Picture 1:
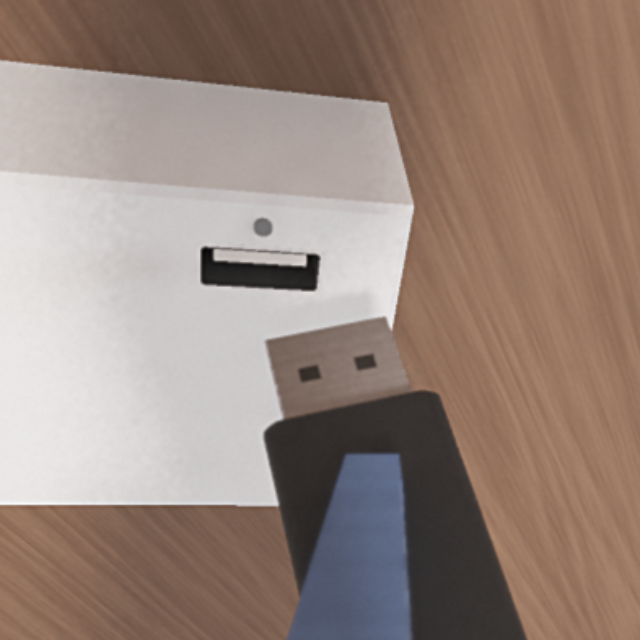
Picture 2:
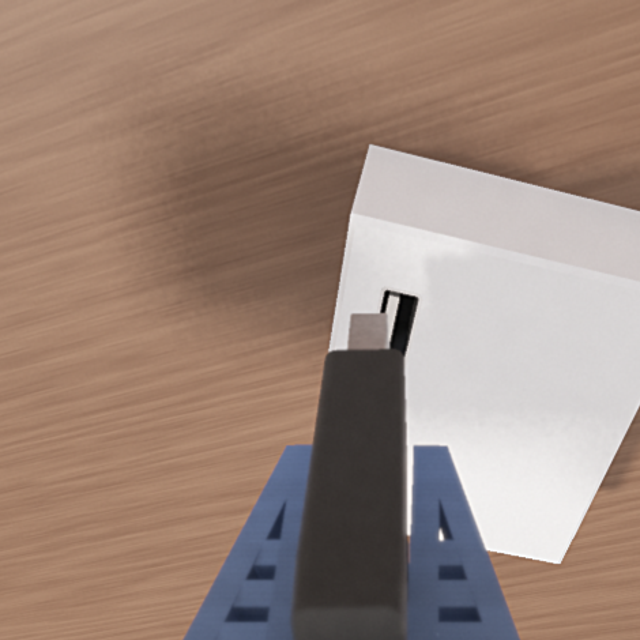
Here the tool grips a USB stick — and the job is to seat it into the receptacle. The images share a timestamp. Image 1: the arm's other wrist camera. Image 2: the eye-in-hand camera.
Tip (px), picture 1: (327, 342)
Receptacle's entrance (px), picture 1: (260, 269)
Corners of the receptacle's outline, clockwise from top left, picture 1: (200, 245), (321, 253), (316, 291), (200, 284)
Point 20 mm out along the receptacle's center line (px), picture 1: (272, 397)
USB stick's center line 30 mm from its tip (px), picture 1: (402, 596)
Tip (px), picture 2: (371, 356)
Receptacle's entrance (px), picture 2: (393, 330)
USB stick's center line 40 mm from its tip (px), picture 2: (357, 586)
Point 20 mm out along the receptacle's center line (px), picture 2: (378, 421)
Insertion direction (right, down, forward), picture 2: [0.05, -0.70, 0.71]
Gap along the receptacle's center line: 14.7 mm
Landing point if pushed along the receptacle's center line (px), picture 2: (383, 292)
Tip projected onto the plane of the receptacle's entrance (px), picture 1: (314, 253)

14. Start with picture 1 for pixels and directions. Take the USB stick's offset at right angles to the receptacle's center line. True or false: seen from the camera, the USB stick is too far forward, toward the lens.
True

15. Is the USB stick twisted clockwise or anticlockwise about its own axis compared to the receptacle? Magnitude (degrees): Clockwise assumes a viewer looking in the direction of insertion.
Anticlockwise, 12.8 deg

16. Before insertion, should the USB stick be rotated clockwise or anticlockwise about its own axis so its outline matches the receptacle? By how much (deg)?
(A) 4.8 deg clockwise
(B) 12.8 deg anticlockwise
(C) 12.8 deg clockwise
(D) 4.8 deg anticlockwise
C

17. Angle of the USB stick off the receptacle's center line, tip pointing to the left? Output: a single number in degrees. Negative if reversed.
+5.9

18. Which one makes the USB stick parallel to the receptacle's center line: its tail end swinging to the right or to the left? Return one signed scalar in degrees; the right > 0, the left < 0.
-5.9

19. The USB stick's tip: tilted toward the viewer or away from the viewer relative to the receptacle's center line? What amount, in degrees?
Toward, 4.6 deg

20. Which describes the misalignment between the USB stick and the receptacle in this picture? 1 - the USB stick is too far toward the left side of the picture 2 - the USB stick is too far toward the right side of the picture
2

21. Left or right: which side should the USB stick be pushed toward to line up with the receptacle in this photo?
left
